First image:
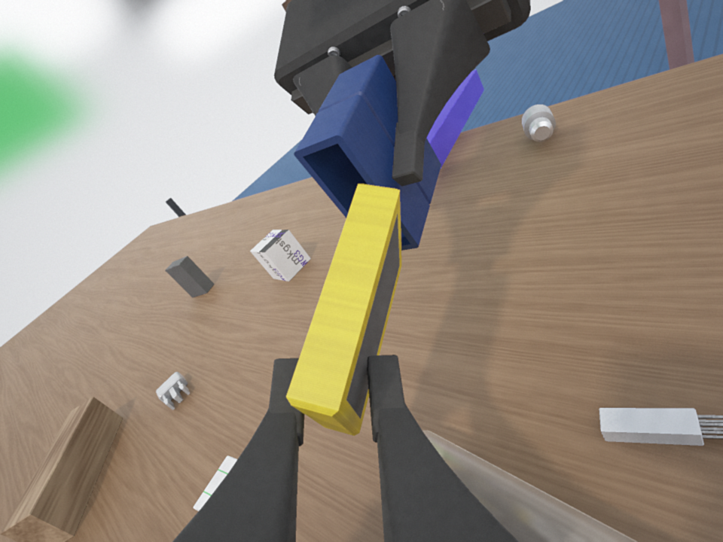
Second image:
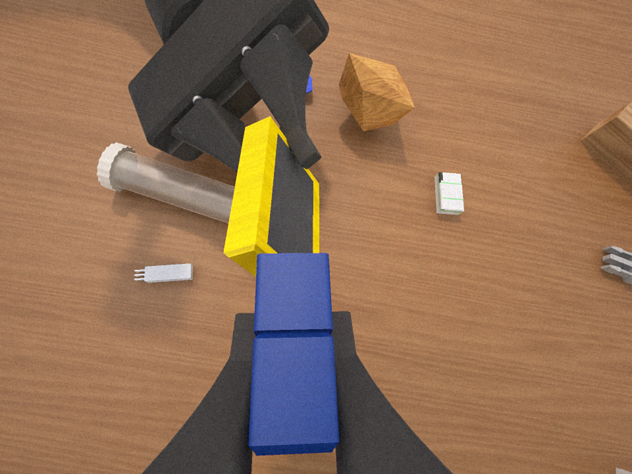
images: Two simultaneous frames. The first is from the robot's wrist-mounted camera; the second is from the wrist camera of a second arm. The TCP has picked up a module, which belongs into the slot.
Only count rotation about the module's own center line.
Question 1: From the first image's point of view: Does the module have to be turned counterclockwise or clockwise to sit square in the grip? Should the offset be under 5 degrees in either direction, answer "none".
Clockwise
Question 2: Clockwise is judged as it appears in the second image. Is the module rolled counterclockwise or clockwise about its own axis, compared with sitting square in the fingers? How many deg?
Clockwise, 9 degrees
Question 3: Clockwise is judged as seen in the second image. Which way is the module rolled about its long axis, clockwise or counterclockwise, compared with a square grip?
Clockwise
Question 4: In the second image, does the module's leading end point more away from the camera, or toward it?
Toward
